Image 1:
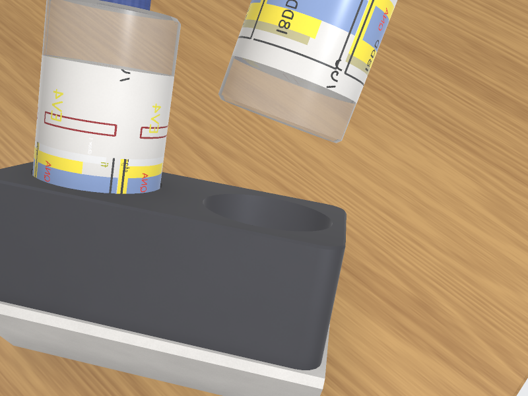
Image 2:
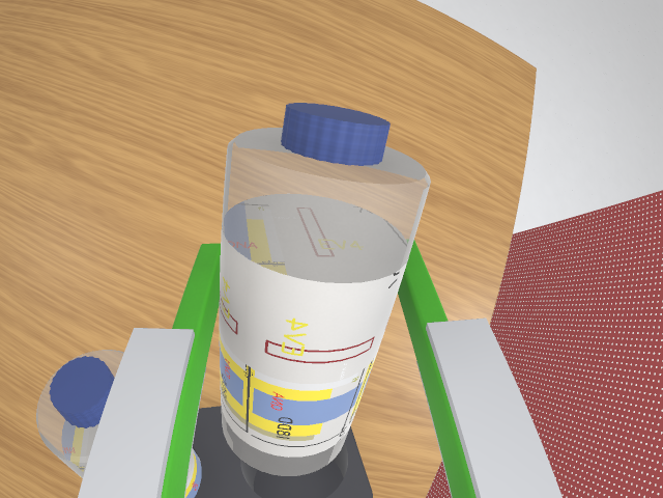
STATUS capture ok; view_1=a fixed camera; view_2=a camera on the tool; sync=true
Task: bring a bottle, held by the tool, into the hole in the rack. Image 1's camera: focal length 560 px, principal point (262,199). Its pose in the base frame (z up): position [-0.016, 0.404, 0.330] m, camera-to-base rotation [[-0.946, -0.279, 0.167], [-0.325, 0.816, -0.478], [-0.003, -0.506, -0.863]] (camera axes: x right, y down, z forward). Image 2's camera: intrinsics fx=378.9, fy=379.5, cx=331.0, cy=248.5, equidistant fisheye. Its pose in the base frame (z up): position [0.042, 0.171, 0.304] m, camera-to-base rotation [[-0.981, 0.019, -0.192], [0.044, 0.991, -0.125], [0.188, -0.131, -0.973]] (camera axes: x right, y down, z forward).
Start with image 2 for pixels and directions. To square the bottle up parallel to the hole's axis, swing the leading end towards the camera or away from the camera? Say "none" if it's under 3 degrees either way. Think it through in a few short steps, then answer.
Leading end at (284,424)
50 mm back along its center line: (294,359)
If it were straight, that would be at (275,367)
The difference has a component of 7.5 px away from the camera
At about 1.83 px/mm, that's 7.5 / 1.83 = 4.1 mm
Its rear end leans asin(4.1 / 50) = 5° that way, so its leading end points towards the camera
Final answer: Away
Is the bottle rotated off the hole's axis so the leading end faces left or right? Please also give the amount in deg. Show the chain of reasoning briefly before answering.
Leading end at (284,424)
50 mm back along its center line: (294,359)
If it were straight, that would be at (275,367)
The difference has a component of 21.0 px right
At about 2.34 px/mm, that's 21.0 / 2.34 = 9.0 mm
Its rear end leans asin(9.0 / 50) = 10° that way, so its leading end points left
Final answer: 10 degrees left
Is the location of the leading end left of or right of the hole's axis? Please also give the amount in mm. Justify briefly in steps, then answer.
Leading end at (284,424), hole at (293,457)
Gap along the axis ≈ 45.8 mm
Pushed straight in, it lands at (290,458)
Its miss has a component of 3.6 px left
Scale that way ≈ 1.62 px/mm
Offset = 3.6 / 1.62 = 2.2 mm
Final answer: 2.2 mm left
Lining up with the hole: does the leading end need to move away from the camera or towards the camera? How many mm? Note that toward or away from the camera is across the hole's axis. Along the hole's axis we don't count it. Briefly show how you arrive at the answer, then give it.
Image 2: leading end at (284,424), hole at (293,457)
Image 1: leading end at (278,121), hole at (267,210)
Let g be the gap along the axis, d the offset away from image 2's camera, and s the offset to the right in image 2
s ≈ -2.2 mm
In image 2 it looks 18.3 mm out along the axis: 0.4 g + 0.92 d + 0.01 s = 18.3
In image 1 it looks 44.6 mm out along the axis: 0.97 g + 0.23 d - 0.03 s = 44.6
Solving: g = 45.9 mm, d = -0.1 mm
Final answer: 0.1 mm away
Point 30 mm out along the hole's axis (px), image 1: (277,153)
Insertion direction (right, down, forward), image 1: [-0.16, 0.96, 0.21]
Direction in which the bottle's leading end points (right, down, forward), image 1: [-0.35, 0.92, 0.15]
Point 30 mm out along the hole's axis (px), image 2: (290,436)
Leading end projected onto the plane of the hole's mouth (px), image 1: (263,210)
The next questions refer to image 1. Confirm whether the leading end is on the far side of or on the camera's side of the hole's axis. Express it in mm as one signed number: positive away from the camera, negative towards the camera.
0.2
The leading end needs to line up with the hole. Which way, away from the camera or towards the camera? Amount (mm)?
0.2 mm towards
